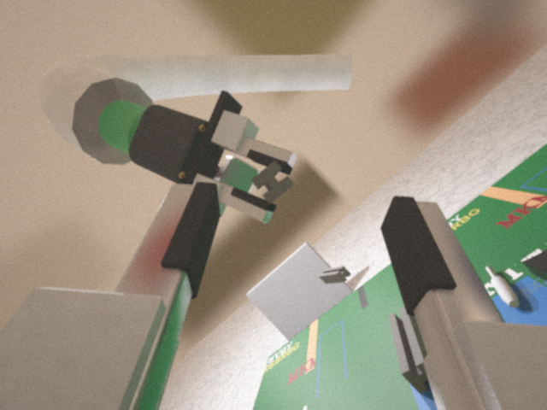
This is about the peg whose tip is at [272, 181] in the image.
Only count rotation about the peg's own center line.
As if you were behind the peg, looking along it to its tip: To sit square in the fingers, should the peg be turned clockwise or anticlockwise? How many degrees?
Clockwise, 28°
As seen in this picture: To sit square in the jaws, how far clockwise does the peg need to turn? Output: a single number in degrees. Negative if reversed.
-28
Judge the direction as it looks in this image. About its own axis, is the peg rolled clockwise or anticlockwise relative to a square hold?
Clockwise
